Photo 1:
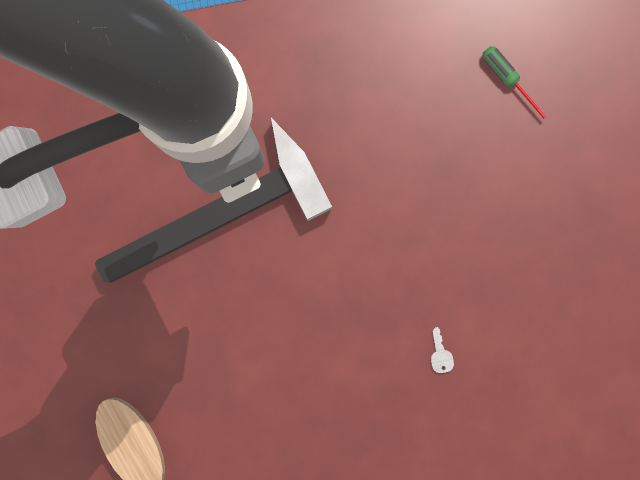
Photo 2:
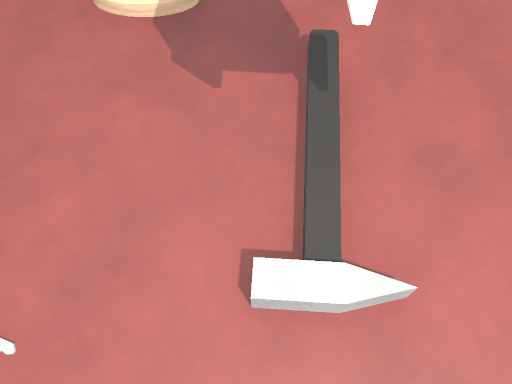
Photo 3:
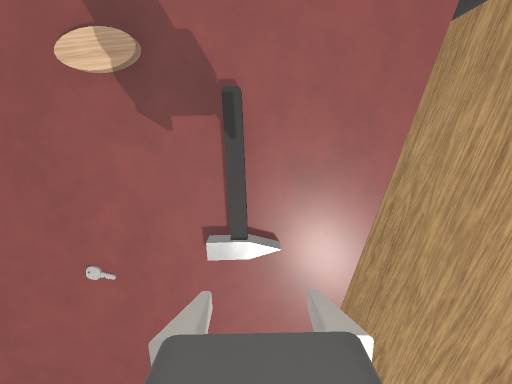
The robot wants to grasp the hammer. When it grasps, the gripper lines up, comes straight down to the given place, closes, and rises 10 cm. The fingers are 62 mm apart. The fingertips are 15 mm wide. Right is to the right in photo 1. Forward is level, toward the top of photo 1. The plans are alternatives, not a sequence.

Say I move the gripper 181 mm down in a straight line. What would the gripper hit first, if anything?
The hammer

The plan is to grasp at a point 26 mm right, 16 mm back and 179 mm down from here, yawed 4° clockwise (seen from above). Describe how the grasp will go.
It's held firmly, and lifts cleanly.

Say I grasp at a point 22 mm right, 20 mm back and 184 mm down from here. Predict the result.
It's held firmly, and lifts cleanly.

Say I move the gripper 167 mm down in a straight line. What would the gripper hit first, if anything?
Nothing
